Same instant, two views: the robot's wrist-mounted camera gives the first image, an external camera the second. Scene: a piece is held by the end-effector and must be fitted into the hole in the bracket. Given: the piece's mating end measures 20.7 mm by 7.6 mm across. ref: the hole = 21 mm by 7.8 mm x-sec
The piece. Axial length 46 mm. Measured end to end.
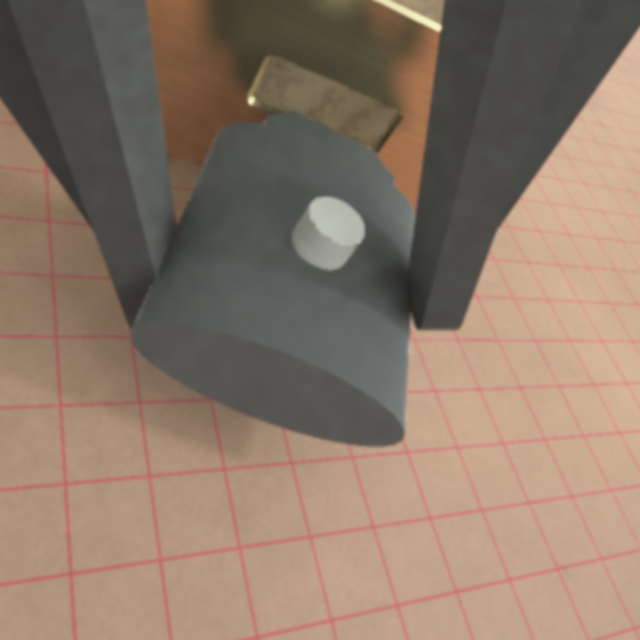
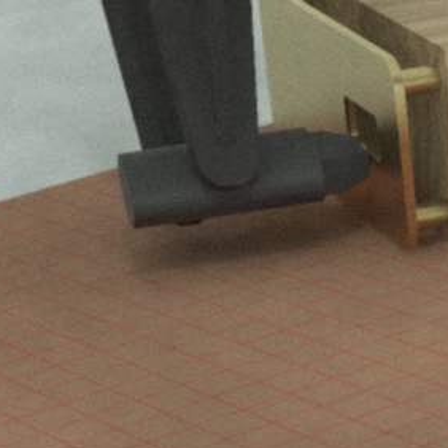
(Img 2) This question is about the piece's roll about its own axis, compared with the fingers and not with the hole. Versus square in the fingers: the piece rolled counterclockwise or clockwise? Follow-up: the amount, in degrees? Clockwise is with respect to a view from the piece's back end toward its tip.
clockwise, 25 degrees
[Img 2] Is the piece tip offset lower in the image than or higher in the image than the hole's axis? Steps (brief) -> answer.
Tip at (362, 156), hole at (361, 128)
Gap along the axis ≈ 1.1 mm
Pushed straight in, it lands at (368, 155)
Its miss has a component of 27.9 px toward the bottom of the picture
Scale that way ≈ 5.22 px/mm
Offset = 27.9 / 5.22 = 5.3 mm
So: lower
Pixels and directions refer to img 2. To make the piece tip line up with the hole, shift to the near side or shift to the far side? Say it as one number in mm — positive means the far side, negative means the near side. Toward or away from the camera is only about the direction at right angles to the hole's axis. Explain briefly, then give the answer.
Img 2: tip at (362, 156), hole at (361, 128)
Img 1: tip at (326, 142), hole at (325, 107)
Let g be the gap along the axis, d the offset away from img 2's camera, and s the offset downward in img 2
s ≈ 5.3 mm
In img 2 it looks 0.8 mm out along the axis: 0.97 g + 0.25 d = 0.8
In img 1 it looks 0.5 mm across the axis (right is positive): -0.99 d - 0.16 s = 0.5
Solving: g = 1.2 mm, d = -1.4 mm
So: 1.4
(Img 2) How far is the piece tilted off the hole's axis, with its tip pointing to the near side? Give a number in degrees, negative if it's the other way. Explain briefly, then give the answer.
Tip at (362, 156)
30 mm back along its center line: (208, 179)
If it were straight, that would be at (212, 184)
The difference has a component of 3.2 px to the far side
At about 1.01 px/mm, that's 3.2 / 1.01 = 3.2 mm
Its back end leans asin(3.2 / 30) = 6° that way, so its tip points to the near side
So: 6
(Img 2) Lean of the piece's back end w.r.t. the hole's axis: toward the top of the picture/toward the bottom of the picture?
up
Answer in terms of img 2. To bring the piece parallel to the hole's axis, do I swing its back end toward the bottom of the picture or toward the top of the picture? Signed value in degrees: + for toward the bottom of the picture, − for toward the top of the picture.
2
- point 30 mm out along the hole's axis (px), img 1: (318, 254)
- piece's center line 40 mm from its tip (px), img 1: (282, 343)
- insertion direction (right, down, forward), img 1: [0.06, -0.74, 0.67]
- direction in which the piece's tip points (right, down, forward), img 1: [0.16, -0.70, 0.70]
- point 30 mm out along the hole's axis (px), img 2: (211, 156)
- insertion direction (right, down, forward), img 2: [0.97, -0.20, 0.15]
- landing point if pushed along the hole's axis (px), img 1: (327, 137)
